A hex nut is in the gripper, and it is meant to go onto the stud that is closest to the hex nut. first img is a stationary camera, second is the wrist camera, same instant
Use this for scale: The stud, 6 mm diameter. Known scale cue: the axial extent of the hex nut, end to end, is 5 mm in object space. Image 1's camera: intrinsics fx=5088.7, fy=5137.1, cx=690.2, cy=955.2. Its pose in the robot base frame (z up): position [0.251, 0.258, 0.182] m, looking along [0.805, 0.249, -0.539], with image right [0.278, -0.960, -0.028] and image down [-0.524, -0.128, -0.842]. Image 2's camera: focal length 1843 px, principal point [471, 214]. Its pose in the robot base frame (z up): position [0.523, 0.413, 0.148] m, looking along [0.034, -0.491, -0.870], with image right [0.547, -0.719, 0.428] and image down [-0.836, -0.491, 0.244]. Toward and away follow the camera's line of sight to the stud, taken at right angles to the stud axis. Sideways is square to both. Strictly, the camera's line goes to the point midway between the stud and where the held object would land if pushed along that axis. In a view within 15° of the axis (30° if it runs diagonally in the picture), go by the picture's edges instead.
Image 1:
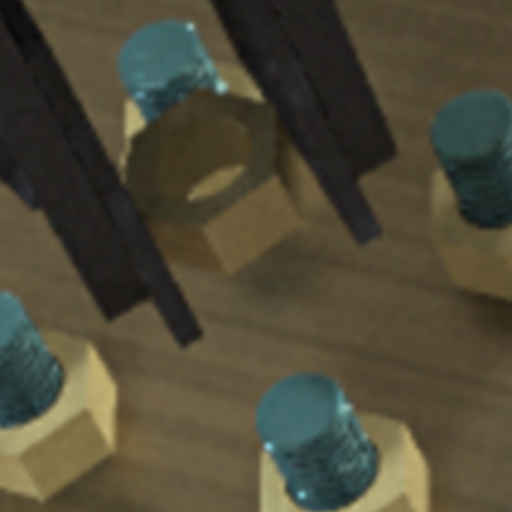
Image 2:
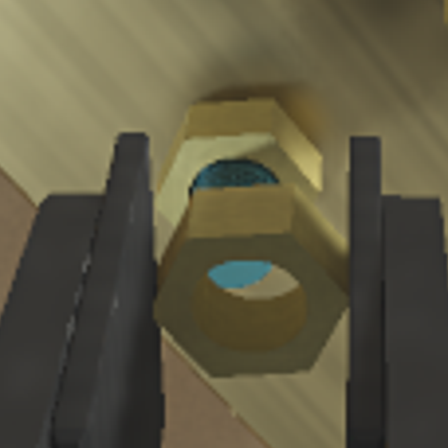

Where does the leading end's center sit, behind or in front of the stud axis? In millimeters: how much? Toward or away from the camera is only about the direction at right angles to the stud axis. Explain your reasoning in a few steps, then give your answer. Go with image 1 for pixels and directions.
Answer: Image 1: leading end at [230, 208], stud at [297, 407]
Image 2: leading end at [256, 253], stud at [230, 252]
Let g be the gap along the axis, d the offset away from image 1's camera, and s the offset to the right in image 1
s ≈ 2.0 mm
In image 1 it looks 12.5 mm out along the axis: 0.69 g + 0.73 d = 12.5
In image 2 it looks -0.1 mm out along the axis: 0.55 g - 0.83 d - 0.06 s = -0.1
Solving: g = 10.7 mm, d = 7.0 mm
So: behind, 7.0 mm
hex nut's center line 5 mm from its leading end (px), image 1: [201, 157]
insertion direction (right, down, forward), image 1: [0.27, 0.53, 0.81]
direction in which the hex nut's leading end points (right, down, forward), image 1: [0.27, 0.49, 0.83]
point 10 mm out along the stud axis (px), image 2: [219, 345]
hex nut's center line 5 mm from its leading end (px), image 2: [249, 306]
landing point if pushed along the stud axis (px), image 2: [265, 158]
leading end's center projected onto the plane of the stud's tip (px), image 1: [287, 318]

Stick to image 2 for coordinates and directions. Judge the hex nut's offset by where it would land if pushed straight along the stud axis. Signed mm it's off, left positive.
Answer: -1.6 mm

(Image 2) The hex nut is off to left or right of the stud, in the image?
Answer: Right

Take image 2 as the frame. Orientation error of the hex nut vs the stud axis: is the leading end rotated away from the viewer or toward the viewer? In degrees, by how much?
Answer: toward, 2 degrees
